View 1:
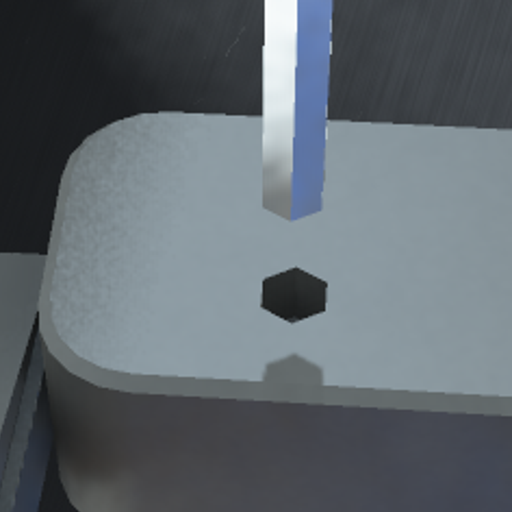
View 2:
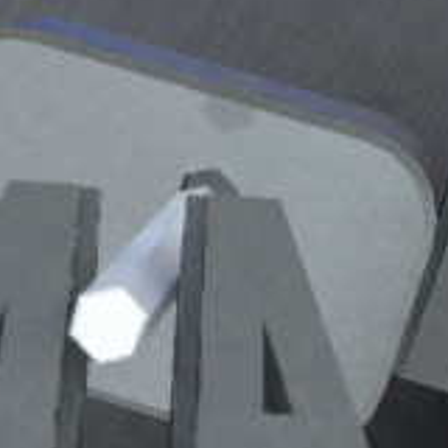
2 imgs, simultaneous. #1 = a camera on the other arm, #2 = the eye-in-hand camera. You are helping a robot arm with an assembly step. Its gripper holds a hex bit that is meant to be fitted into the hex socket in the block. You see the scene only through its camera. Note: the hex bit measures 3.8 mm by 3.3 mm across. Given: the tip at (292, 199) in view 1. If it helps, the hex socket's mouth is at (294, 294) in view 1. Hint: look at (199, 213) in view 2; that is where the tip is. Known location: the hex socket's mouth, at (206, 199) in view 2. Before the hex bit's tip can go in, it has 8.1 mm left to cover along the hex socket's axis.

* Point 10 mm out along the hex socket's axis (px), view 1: (298, 175)
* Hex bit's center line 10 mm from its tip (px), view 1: (297, 62)
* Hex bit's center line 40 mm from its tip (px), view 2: (120, 310)
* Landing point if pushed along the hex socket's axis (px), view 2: (210, 199)
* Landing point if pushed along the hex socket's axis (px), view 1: (289, 294)
